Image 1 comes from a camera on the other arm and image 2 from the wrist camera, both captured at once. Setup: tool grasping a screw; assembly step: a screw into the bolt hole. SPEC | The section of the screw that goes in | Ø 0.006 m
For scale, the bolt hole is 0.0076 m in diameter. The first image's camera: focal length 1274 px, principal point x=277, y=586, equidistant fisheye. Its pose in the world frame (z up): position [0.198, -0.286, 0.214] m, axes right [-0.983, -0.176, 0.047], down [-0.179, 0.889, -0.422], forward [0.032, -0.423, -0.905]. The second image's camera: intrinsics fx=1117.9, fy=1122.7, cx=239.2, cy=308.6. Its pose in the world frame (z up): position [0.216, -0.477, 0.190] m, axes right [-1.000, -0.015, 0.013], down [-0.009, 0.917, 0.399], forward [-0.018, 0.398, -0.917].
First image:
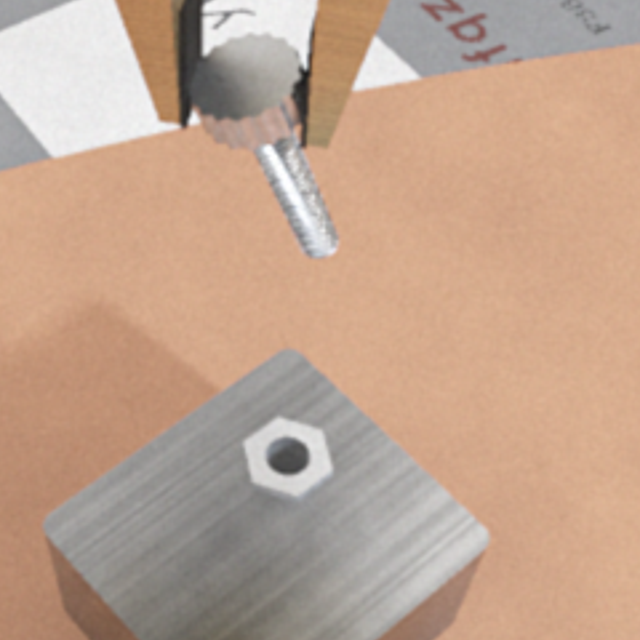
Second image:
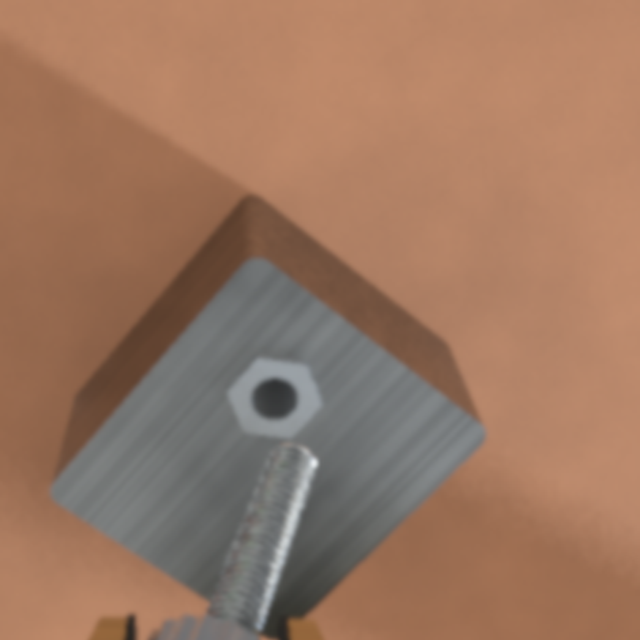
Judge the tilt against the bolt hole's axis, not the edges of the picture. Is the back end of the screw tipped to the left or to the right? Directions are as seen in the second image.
left
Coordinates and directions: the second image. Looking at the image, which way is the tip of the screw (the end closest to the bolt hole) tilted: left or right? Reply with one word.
right
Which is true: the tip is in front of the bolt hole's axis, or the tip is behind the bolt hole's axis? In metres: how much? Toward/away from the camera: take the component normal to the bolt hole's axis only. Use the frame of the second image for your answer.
in front, 0.0125 m
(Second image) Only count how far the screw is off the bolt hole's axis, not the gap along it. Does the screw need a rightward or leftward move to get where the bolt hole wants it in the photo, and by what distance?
Leftward, 1.7 mm
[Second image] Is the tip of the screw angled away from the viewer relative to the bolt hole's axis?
no
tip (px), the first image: x=319, y=242
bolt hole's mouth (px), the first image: x=287, y=455
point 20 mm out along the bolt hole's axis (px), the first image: x=295, y=388
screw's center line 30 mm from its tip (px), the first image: x=261, y=114
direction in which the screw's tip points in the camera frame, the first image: [0.27, 0.31, 0.91]
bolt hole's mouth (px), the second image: x=274, y=399
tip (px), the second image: x=293, y=461
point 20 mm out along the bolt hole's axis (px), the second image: x=280, y=465
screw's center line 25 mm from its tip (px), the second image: x=235, y=613
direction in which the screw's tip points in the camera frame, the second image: [0.28, -0.52, 0.81]
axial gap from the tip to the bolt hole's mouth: 0.0396 m
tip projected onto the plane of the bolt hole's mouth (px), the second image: x=278, y=326
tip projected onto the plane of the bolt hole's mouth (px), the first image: x=302, y=393
